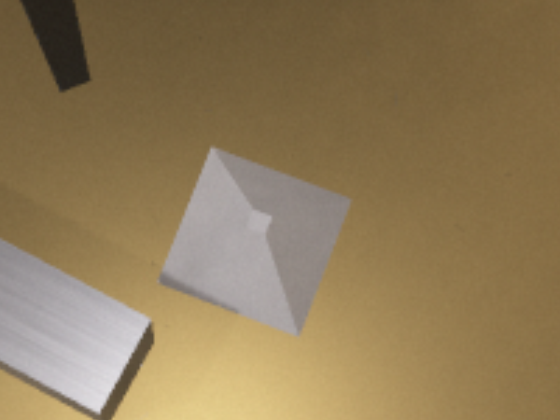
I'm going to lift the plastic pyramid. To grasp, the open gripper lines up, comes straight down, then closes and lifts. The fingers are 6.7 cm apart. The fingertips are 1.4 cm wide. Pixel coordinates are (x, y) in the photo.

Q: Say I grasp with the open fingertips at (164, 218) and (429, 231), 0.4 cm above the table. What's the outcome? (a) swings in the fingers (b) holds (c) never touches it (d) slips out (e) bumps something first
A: d
